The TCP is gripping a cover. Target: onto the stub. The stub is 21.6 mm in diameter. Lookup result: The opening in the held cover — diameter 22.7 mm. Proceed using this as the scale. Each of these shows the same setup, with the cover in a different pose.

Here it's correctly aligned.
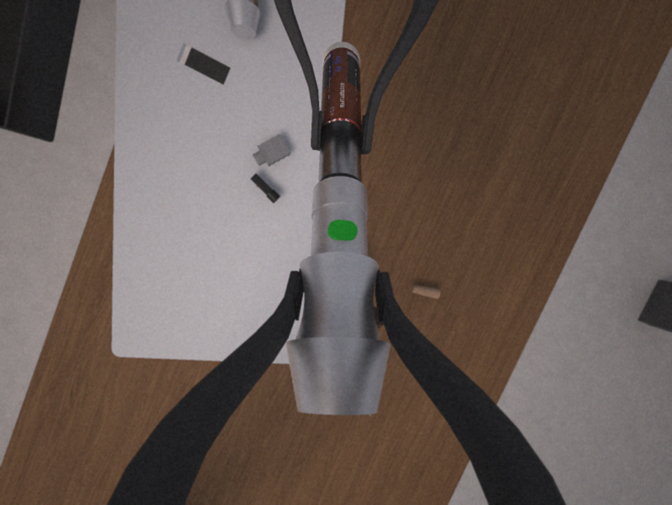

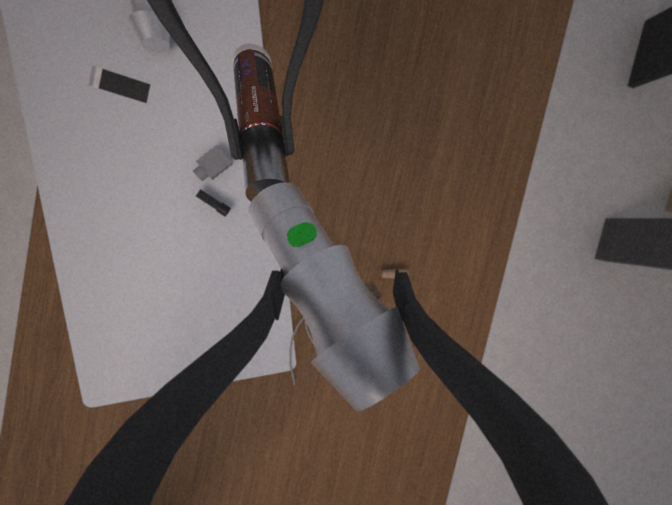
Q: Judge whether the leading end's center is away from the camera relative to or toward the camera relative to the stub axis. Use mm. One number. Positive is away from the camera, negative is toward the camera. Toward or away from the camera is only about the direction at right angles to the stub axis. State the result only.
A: -1
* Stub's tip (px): [268, 193]
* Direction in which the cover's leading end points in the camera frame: [-0.52, -0.79, 0.32]

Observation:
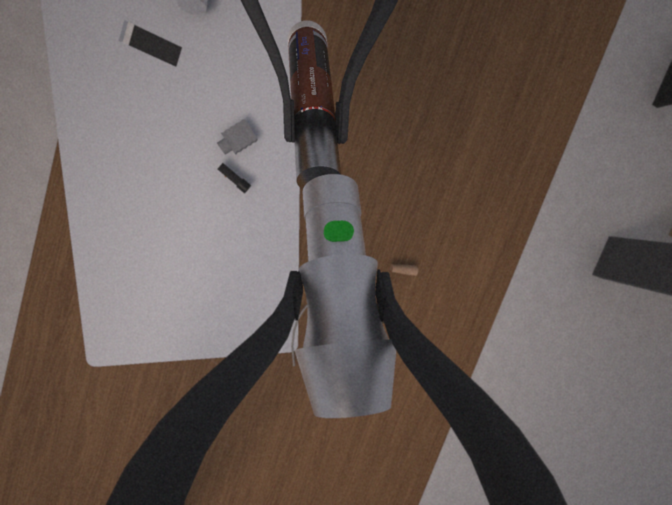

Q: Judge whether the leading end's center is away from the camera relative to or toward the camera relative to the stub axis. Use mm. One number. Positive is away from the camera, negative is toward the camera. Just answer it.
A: 2

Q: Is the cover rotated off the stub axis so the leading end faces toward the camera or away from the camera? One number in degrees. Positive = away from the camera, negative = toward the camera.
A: 0.0
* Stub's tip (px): [319, 180]
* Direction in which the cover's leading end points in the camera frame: [-0.09, -0.93, 0.35]

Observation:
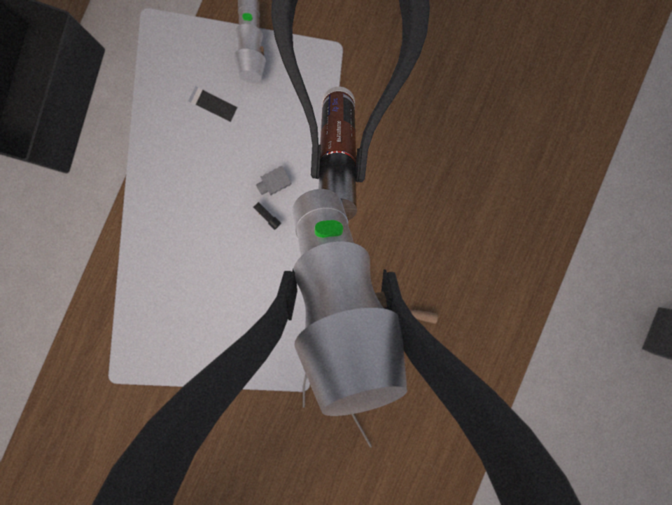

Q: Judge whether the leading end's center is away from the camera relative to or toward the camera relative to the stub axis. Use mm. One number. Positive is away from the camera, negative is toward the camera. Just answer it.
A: -5

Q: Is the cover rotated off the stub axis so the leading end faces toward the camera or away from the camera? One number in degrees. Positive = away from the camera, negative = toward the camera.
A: 10.1
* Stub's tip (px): [337, 210]
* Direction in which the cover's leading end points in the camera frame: [-0.20, -0.75, 0.63]

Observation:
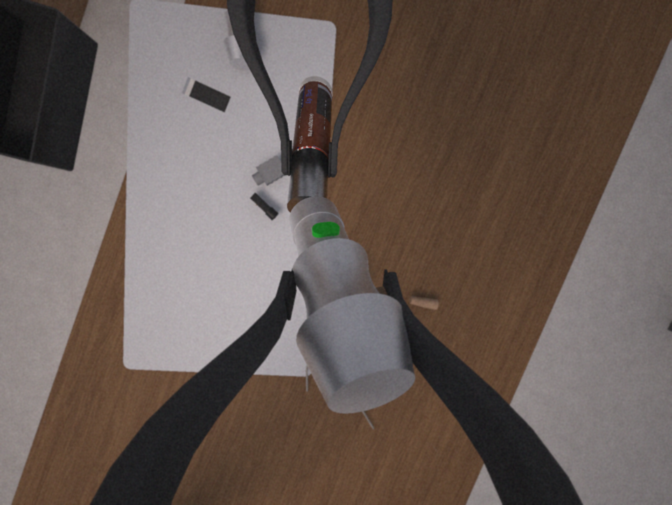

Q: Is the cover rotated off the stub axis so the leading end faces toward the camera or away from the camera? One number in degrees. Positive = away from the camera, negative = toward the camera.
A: 22.1
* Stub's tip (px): [307, 208]
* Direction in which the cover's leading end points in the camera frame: [-0.25, -0.66, 0.71]

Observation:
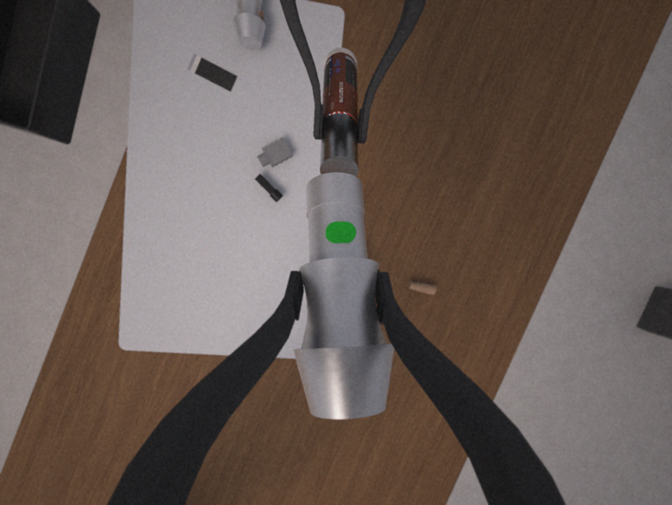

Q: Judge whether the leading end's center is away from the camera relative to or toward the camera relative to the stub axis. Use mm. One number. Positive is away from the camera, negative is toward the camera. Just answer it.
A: -17

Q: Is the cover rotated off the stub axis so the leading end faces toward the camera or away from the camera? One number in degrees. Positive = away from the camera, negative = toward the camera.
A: -9.6
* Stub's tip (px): [339, 170]
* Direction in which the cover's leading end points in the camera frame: [-0.06, -0.95, 0.29]

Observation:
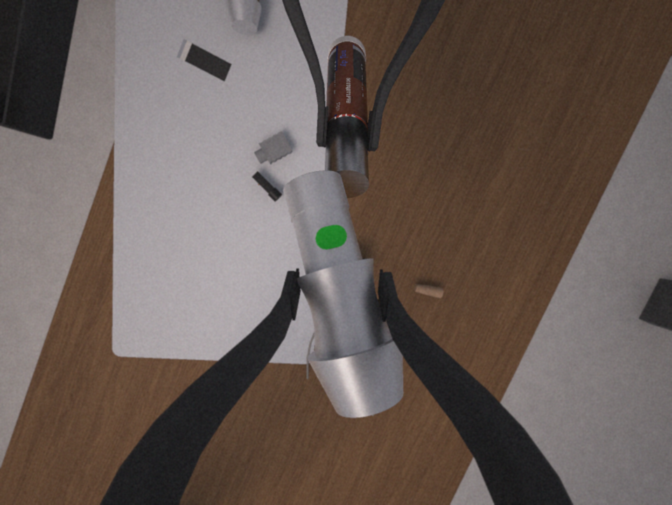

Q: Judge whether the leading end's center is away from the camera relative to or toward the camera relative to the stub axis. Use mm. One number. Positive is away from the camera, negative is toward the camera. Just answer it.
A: -8

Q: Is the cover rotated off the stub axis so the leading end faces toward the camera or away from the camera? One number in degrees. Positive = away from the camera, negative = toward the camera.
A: -16.3
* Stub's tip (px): [346, 185]
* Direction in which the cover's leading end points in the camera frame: [-0.26, -0.96, 0.13]

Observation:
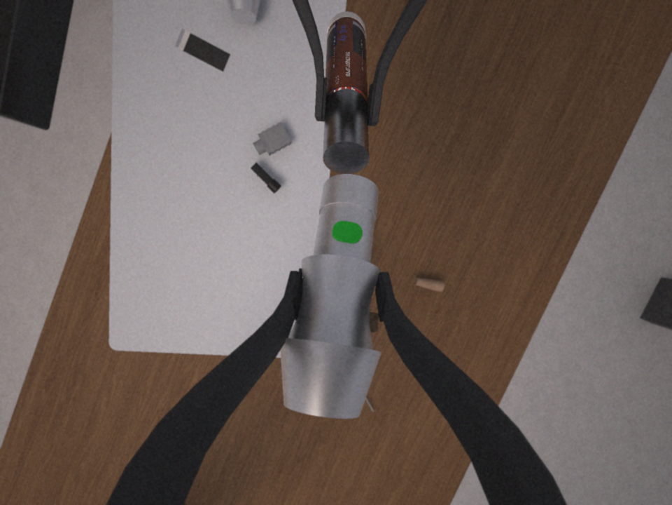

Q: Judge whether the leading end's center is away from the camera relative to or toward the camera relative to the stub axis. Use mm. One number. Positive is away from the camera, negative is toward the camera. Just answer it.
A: 9

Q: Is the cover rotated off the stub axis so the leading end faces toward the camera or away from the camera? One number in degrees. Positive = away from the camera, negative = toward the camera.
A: -4.4
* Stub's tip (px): [346, 159]
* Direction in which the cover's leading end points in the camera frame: [0.13, -0.93, 0.34]
